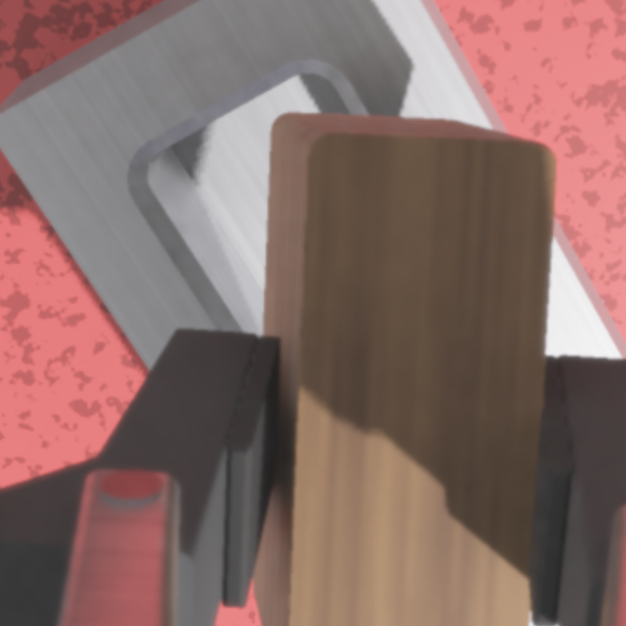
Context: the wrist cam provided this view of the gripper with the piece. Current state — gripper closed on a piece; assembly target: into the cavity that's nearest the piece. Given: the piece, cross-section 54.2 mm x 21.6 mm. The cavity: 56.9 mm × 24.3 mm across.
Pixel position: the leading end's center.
x=360, y=363
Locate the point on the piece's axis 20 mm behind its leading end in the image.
x=389, y=404
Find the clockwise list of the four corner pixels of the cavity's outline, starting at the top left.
x=133, y=169, x=319, y=65, x=556, y=466, x=382, y=555
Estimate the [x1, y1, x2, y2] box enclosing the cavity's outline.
[133, 65, 556, 555]
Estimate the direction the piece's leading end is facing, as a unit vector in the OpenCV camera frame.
[-0.19, -0.12, 0.97]
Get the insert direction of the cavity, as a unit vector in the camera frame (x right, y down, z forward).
[-0.04, -0.32, 0.95]
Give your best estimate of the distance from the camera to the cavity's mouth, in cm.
19.1 cm
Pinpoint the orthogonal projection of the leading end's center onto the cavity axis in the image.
x=350, y=368
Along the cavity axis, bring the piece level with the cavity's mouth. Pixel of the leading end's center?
x=362, y=318
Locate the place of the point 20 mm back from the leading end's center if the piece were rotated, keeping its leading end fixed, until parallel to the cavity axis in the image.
x=358, y=443
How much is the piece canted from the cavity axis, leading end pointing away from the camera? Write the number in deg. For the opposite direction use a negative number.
12
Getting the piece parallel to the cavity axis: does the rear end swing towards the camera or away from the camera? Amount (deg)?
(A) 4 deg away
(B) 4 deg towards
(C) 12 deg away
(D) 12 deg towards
C
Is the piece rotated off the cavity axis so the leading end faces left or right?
left
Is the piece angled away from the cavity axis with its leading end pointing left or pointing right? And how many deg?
left, 8 deg
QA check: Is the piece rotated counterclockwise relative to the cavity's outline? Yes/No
No
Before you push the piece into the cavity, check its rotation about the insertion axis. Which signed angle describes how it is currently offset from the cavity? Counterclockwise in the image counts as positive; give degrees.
-33°
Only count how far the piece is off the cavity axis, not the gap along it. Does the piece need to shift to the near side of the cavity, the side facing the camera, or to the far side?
far
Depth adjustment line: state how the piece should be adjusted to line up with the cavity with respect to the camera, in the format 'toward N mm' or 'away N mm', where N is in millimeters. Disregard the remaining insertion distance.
away 0.7 mm
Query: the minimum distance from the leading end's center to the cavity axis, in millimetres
1.3 mm
